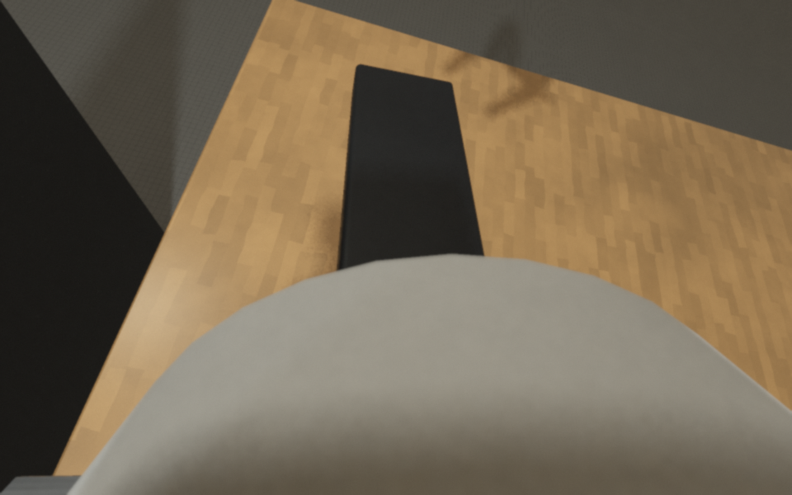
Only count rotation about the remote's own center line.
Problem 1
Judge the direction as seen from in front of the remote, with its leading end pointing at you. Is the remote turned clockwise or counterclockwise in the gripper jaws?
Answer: counterclockwise
